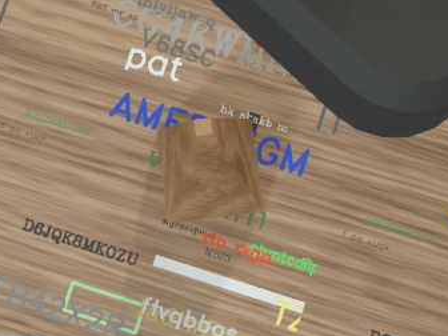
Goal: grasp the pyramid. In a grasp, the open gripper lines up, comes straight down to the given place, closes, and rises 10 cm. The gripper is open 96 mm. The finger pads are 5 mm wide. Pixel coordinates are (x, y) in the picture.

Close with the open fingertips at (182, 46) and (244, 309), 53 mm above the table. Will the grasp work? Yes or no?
Yes
